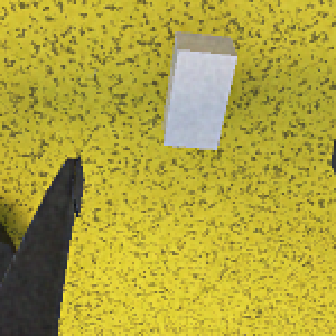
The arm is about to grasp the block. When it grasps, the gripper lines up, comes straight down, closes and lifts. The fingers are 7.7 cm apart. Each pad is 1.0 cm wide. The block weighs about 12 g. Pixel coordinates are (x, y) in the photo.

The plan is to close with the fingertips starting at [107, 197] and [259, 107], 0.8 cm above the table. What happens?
A finger catches its edge, and pushes it aside.
